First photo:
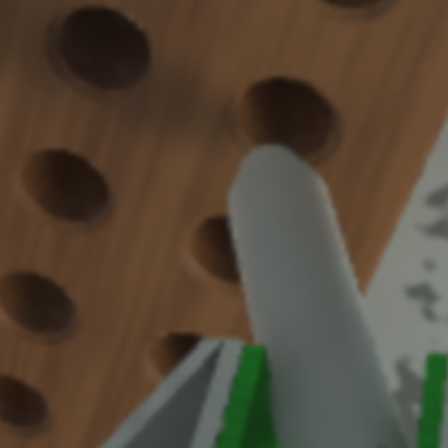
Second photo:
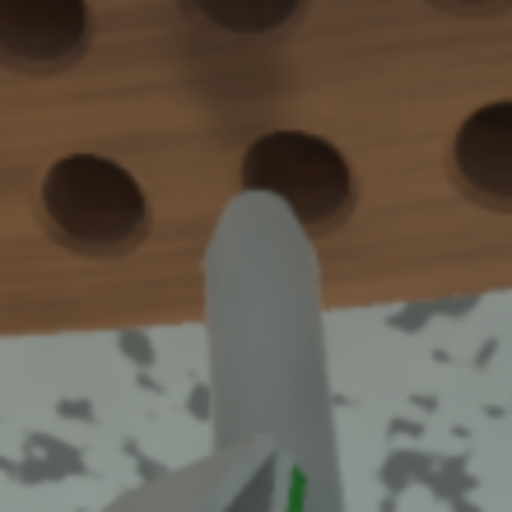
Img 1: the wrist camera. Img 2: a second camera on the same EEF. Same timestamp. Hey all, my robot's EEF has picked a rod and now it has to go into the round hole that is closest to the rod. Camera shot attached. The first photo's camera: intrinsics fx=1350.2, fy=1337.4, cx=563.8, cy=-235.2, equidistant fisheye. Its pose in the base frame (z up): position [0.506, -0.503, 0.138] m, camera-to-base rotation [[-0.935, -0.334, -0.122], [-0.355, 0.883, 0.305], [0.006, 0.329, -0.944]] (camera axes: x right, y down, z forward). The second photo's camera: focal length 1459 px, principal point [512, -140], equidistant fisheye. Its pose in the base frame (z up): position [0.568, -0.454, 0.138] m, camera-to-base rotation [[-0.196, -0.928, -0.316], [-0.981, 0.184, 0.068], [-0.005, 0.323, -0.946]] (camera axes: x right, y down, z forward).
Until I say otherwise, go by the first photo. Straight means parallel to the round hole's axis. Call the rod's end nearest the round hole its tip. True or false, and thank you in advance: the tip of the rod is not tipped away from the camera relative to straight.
False
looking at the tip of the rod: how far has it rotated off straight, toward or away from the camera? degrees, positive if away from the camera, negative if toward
+7°
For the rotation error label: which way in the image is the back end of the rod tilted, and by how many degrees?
Right, 17°
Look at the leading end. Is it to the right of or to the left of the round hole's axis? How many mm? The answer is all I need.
0.0 mm
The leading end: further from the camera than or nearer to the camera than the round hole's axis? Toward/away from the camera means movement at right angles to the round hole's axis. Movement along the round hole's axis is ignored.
further
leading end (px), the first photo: [269, 168]
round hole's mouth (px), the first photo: [283, 124]
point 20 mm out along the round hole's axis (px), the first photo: [245, 248]
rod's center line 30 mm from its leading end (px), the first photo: [321, 369]
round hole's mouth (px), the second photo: [293, 183]
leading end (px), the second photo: [256, 213]
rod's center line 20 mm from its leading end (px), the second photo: [270, 397]
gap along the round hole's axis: 4.2 mm
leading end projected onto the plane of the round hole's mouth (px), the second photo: [264, 188]
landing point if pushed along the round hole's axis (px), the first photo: [277, 144]
